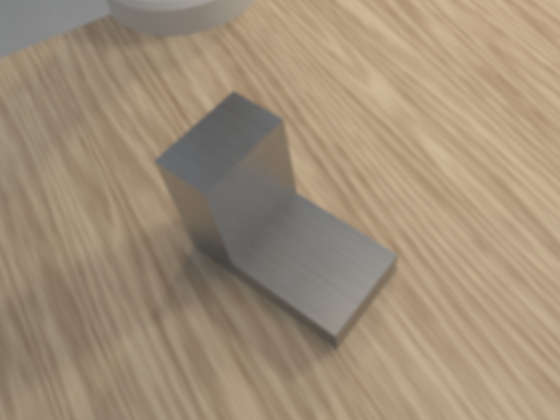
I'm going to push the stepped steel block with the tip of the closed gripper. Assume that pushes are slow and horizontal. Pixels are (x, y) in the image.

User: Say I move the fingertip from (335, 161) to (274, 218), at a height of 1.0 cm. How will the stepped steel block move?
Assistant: It slides along with almost no turn.
